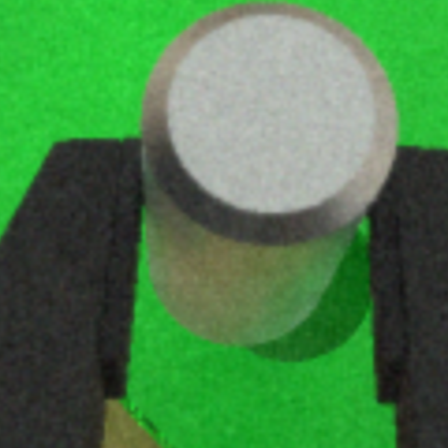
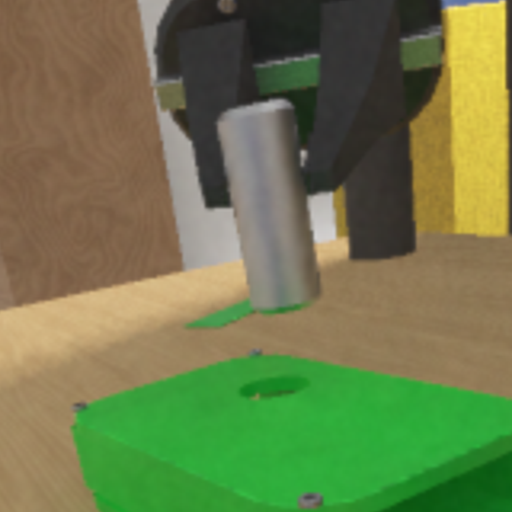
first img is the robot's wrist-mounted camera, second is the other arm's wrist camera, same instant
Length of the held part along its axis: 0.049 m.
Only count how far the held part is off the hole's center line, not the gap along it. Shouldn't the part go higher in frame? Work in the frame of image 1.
Yes
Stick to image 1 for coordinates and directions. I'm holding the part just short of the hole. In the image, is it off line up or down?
down
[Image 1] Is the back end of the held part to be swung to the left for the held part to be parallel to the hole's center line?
yes
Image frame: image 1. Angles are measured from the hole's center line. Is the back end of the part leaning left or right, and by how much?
Right, 3°
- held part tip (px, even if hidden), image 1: (238, 257)
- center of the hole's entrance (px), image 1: (290, 275)
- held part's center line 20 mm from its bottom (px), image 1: (249, 210)
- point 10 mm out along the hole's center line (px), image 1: (293, 257)
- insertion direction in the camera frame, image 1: [-0.04, 0.37, 0.93]
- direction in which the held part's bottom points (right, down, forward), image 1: [-0.09, 0.37, 0.93]
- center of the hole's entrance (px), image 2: (274, 386)
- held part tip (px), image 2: (288, 307)
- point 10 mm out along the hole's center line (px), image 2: (269, 351)
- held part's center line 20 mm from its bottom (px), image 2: (274, 230)
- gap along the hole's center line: 21.1 mm
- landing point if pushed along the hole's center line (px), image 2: (297, 382)
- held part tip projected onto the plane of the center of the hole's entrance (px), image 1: (238, 295)
